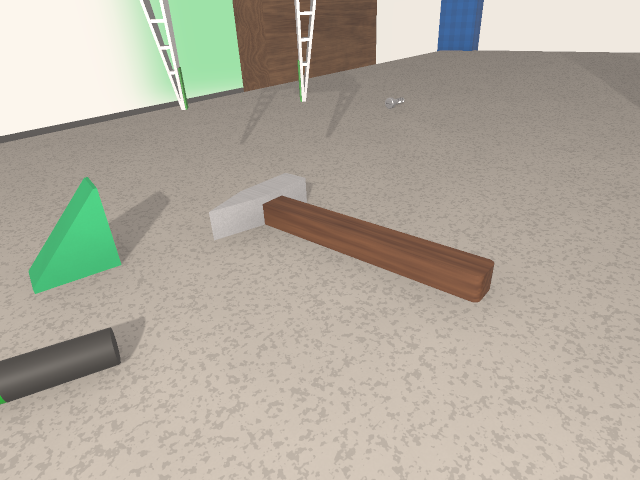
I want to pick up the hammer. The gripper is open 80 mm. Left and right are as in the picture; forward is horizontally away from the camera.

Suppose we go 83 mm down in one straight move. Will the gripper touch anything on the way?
Yes
